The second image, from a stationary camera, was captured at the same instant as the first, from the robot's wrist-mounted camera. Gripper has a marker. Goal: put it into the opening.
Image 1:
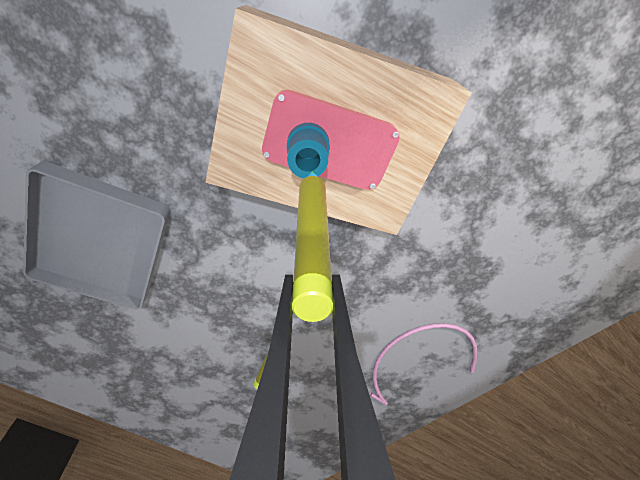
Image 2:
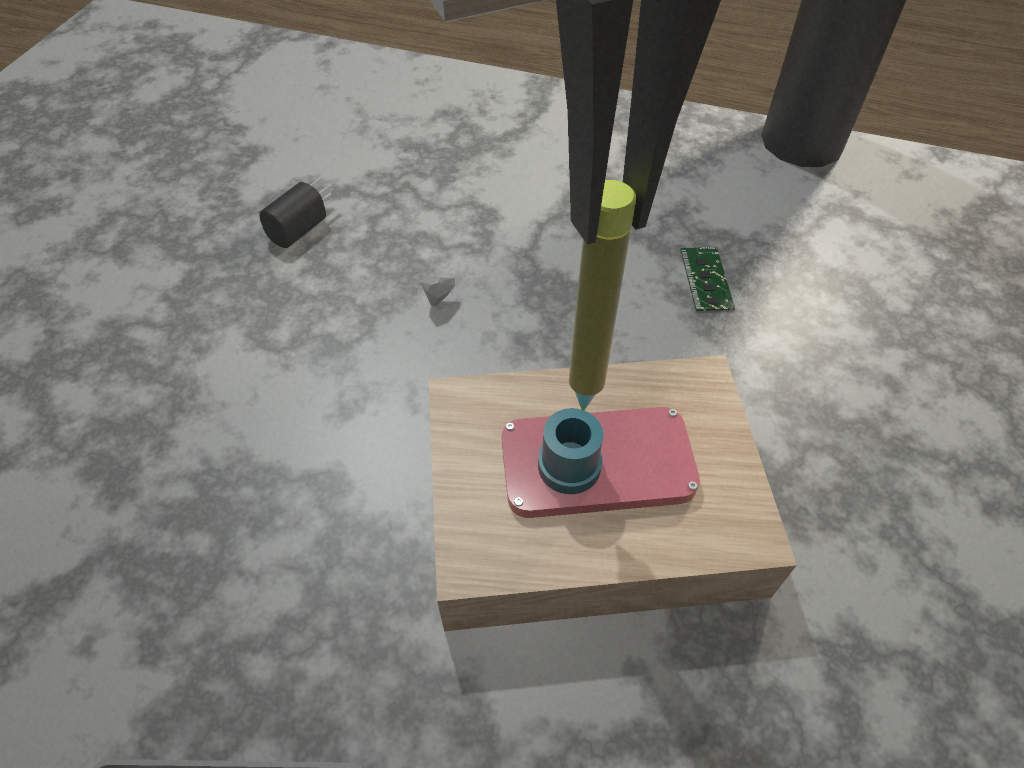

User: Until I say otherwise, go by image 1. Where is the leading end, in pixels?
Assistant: [312, 172]

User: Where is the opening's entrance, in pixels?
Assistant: [307, 160]

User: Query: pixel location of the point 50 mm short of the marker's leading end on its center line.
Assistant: [312, 206]

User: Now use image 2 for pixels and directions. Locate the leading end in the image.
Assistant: [583, 409]

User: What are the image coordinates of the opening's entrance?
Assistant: [573, 433]

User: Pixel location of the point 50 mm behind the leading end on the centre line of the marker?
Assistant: [591, 347]

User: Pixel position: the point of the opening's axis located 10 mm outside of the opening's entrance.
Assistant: [574, 422]

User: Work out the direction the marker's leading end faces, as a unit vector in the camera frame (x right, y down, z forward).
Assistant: [-0.01, 0.59, 0.80]

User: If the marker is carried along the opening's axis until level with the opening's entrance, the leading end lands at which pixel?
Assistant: [580, 431]

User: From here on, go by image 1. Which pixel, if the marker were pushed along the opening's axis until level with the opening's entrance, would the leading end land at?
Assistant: [312, 161]

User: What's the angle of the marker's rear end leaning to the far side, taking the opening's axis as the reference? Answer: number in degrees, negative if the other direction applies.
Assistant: 0

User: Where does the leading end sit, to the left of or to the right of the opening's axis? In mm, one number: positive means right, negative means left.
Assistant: 3.5

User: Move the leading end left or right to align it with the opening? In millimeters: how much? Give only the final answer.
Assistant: Left, 3.5 mm

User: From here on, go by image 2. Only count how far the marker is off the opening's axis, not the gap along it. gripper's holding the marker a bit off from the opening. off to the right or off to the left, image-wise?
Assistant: to the right

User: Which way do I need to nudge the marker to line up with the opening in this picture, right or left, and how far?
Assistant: Left, 3.4 mm
